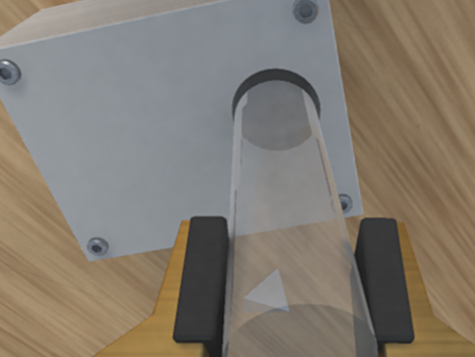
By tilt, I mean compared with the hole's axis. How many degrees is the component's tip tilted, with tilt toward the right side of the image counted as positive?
-4°

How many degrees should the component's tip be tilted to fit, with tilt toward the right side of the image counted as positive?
4°

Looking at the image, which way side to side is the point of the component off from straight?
Left

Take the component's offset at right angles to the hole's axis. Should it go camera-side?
Yes.

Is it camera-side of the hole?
No.

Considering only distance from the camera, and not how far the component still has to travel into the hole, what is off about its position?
It is too far from the camera
